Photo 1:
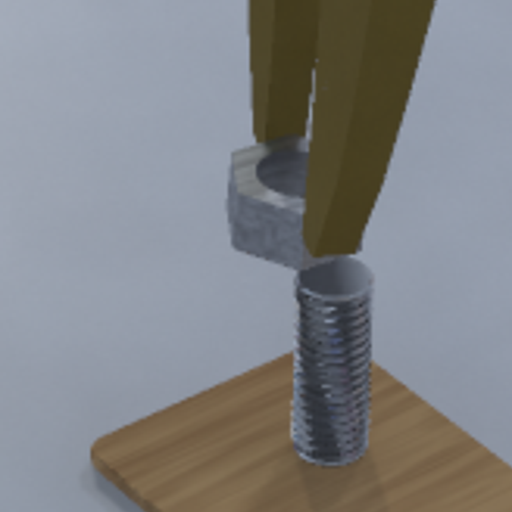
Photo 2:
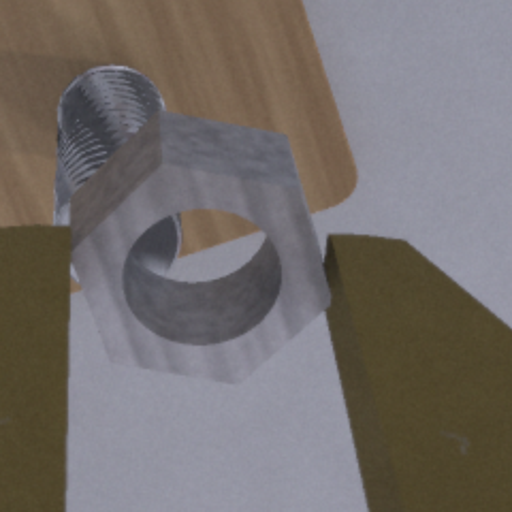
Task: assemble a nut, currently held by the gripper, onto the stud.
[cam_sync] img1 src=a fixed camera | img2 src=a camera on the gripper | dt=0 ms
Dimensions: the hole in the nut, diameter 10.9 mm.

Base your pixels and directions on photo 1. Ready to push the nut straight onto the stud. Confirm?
Not yet. Swing the nut's tail end 4.2 deg left, pivoting on its leading end. Move the nut 5 mm right and 4 mm to the near side. Then guide it straight on.
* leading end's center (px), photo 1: (293, 230)
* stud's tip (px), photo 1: (334, 275)
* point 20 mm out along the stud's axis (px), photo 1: (337, 141)
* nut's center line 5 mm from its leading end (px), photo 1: (296, 197)
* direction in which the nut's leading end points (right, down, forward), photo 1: [-0.09, 0.83, 0.54]
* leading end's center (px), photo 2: (195, 218)
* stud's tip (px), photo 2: (118, 241)
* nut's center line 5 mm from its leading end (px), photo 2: (199, 252)
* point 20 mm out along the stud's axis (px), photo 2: (124, 373)
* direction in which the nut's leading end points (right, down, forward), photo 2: [0.02, -0.51, 0.86]
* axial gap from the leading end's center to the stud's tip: 4 mm
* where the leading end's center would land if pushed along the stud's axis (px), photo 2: (191, 196)
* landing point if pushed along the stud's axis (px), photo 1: (292, 256)
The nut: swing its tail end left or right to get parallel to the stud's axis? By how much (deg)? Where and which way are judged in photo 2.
right, 0.8 deg
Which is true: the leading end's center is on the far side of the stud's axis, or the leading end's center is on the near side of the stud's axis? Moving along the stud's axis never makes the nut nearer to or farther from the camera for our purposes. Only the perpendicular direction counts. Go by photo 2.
near side
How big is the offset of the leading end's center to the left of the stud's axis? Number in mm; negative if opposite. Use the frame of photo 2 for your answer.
-6
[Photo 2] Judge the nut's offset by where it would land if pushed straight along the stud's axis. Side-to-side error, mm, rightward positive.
6 mm
